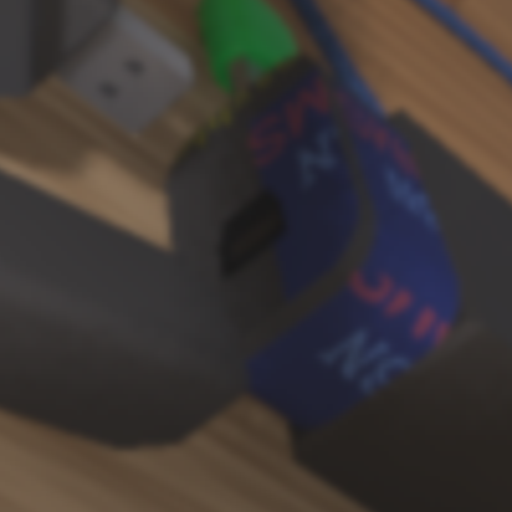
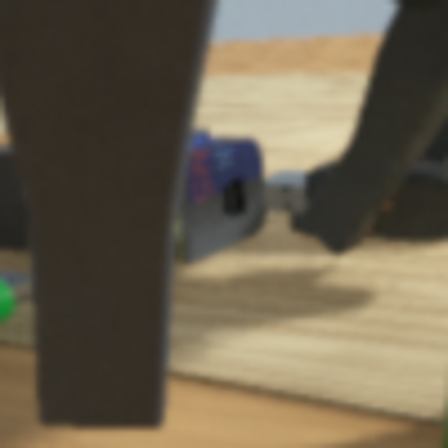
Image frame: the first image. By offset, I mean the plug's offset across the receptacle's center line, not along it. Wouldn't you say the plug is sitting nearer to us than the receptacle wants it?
No
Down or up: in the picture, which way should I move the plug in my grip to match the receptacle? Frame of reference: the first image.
down
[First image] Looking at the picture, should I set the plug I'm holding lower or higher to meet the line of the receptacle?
lower
